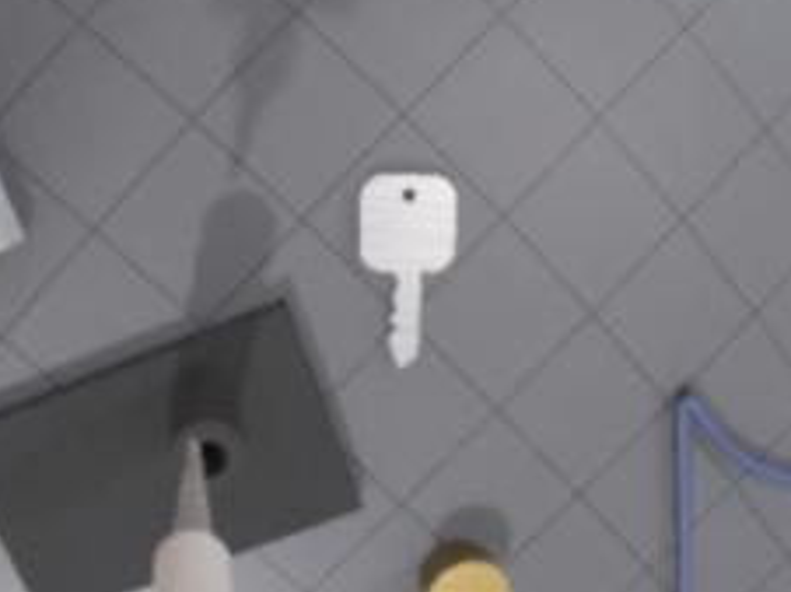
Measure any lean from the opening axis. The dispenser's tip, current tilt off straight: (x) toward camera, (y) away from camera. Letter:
x

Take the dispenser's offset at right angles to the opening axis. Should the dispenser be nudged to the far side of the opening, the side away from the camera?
Yes

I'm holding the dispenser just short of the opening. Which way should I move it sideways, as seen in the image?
Right.

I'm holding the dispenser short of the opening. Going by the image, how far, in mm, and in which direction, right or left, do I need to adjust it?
3 mm, right
